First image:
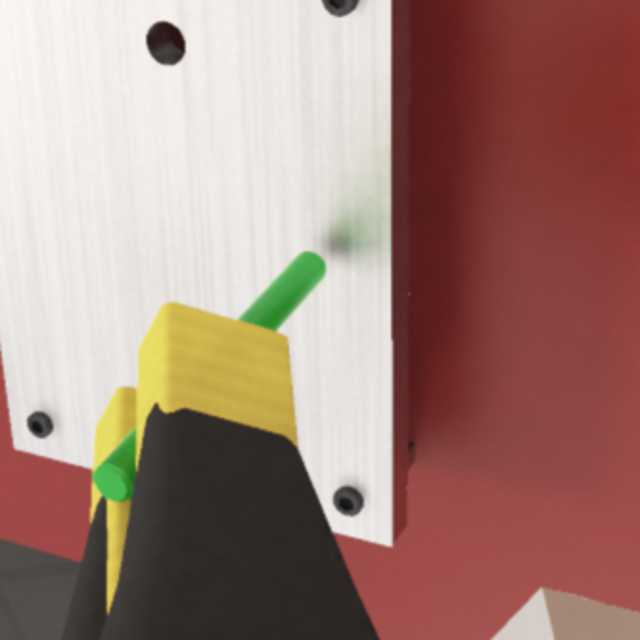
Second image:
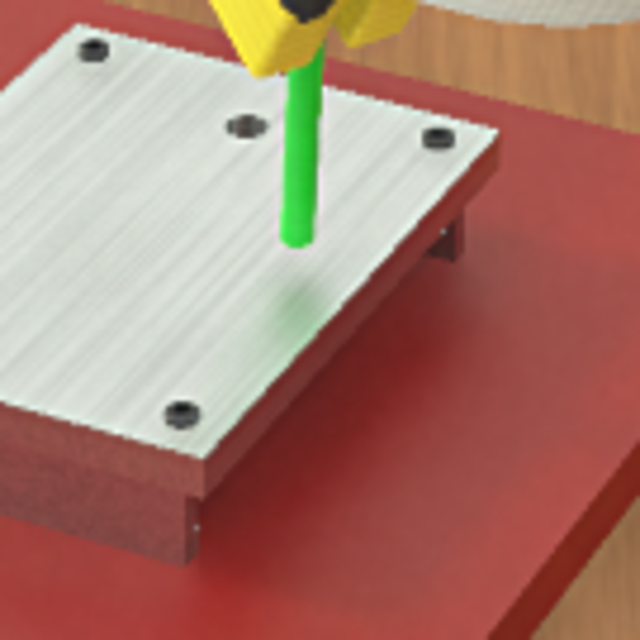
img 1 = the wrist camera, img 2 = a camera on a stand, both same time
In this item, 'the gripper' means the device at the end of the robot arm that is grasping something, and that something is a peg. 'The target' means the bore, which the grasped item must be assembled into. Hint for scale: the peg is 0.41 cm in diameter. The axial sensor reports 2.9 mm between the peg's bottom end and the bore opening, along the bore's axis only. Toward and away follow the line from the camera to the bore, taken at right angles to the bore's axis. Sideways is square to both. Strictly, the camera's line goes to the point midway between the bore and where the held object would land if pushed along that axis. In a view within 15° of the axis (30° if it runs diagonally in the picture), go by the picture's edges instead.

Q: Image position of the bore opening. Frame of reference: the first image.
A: [165, 43]

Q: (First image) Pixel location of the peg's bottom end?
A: [311, 265]

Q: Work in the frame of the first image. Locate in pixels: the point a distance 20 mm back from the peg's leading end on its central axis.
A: [239, 344]

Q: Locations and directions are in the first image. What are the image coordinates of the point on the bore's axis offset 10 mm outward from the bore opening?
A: [120, 68]

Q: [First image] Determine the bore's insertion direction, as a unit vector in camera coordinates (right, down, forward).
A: [0.53, -0.42, 0.74]

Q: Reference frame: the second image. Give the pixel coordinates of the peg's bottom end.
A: [297, 241]

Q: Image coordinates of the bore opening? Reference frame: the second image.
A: [246, 126]

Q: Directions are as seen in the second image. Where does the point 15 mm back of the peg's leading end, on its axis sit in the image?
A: [302, 129]

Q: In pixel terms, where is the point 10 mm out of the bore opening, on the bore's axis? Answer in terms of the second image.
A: [246, 53]

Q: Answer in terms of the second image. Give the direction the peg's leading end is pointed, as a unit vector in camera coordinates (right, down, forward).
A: [-0.09, 0.89, 0.45]

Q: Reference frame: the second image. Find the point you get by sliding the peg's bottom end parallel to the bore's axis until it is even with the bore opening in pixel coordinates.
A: [297, 262]

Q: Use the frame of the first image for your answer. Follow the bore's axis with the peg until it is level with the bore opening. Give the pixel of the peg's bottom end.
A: [322, 256]

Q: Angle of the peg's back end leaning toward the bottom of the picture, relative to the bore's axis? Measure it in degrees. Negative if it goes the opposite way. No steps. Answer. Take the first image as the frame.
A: 3

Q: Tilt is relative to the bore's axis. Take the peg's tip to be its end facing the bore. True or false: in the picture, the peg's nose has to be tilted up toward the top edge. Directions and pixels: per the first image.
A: False

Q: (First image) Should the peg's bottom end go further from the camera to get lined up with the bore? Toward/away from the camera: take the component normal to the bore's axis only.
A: Yes

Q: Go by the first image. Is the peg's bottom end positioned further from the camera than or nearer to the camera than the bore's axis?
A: Nearer

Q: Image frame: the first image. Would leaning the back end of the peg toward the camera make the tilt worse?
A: Yes
